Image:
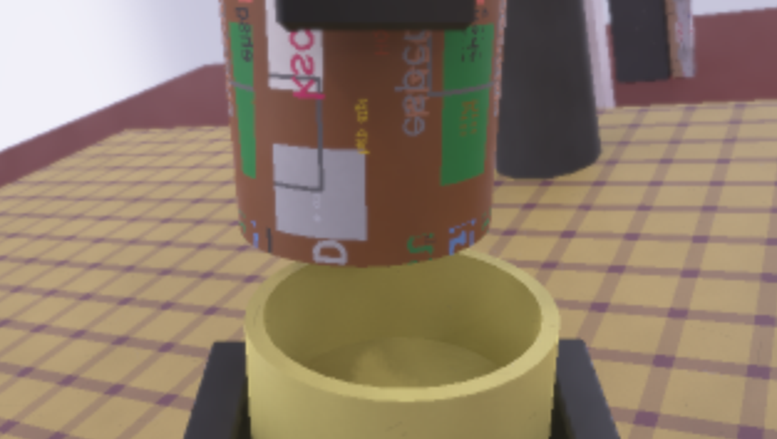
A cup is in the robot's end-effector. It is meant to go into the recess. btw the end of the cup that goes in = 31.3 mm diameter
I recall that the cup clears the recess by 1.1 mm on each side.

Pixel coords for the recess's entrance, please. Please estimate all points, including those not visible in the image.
(403, 305)
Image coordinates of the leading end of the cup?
(366, 218)
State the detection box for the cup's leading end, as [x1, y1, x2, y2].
[239, 183, 490, 266]
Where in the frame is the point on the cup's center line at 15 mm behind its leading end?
(365, 101)
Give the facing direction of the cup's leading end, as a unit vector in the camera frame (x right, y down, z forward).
[-0.01, 0.96, 0.26]
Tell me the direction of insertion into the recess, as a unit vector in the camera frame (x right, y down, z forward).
[-0.02, 0.95, 0.32]
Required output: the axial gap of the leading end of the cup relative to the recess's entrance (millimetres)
9
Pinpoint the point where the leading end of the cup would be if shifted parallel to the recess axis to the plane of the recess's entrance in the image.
(366, 279)
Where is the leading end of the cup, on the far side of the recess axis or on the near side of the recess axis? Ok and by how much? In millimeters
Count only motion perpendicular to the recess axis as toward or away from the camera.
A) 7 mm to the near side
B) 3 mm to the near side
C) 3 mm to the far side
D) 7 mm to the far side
D
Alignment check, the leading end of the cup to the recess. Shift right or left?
right
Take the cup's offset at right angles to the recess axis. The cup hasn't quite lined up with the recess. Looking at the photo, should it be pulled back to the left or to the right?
It should be pulled back to the right.
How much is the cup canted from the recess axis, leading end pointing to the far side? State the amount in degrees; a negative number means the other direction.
-4
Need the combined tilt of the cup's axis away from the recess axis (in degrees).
4
